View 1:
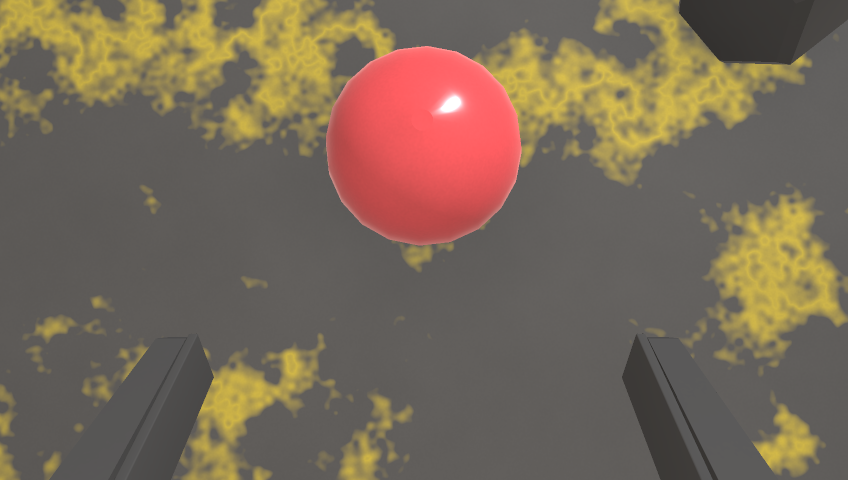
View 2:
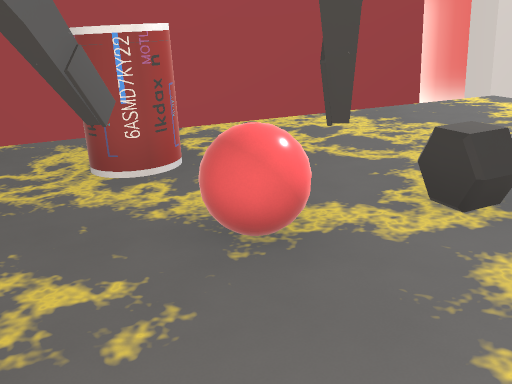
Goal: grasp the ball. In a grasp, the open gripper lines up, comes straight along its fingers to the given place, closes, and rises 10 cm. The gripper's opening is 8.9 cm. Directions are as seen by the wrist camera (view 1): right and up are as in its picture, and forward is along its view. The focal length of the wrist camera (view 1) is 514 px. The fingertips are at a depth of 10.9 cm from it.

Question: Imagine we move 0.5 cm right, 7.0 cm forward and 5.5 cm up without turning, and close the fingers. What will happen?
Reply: It's held firmly, and lifts cleanly.
